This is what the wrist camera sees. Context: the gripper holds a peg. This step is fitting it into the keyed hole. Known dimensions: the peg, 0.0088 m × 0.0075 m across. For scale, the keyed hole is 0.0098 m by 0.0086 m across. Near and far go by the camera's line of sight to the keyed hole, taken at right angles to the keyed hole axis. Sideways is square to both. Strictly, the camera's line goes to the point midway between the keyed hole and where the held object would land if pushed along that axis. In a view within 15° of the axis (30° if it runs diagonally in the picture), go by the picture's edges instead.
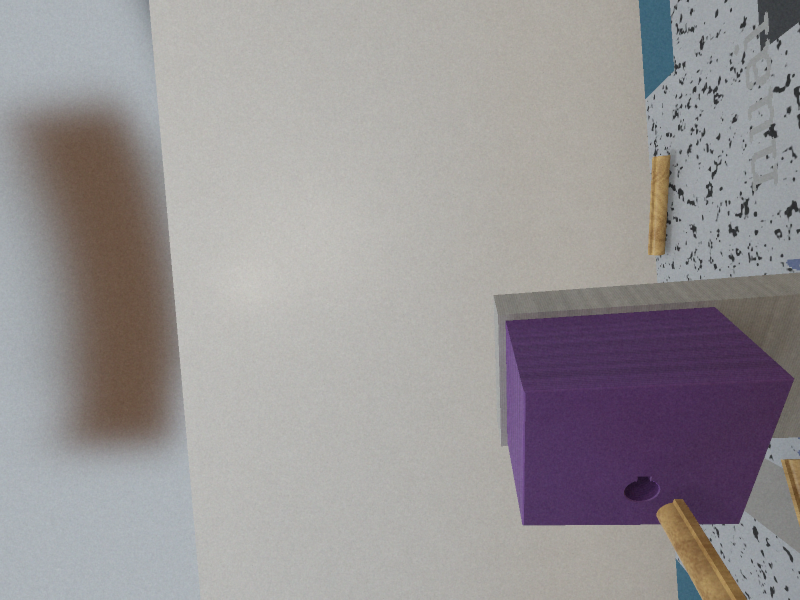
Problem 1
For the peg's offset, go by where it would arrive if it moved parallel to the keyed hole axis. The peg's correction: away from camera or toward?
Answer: Away from the camera.
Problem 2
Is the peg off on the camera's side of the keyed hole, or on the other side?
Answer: the camera's side
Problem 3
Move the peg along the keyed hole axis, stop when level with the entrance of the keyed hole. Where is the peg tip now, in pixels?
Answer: (656, 481)
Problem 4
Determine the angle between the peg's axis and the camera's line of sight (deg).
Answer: 59 degrees
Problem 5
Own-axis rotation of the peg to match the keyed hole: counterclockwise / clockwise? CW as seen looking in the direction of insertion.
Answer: counterclockwise
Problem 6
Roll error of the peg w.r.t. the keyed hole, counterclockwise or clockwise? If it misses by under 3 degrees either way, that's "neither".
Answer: clockwise
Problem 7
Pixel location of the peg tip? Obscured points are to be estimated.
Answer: (672, 512)
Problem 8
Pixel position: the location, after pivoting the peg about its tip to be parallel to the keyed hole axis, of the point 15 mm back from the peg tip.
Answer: (705, 576)
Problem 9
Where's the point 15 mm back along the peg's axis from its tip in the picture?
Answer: (710, 575)
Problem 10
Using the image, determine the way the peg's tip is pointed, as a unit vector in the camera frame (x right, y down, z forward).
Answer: [0.01, -0.48, 0.88]
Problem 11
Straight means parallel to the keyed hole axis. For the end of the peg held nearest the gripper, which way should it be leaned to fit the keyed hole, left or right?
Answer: left
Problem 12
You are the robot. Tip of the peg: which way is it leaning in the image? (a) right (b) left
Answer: b
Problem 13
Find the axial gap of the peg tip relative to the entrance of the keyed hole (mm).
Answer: 9.0 mm
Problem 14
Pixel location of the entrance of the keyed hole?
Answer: (641, 491)
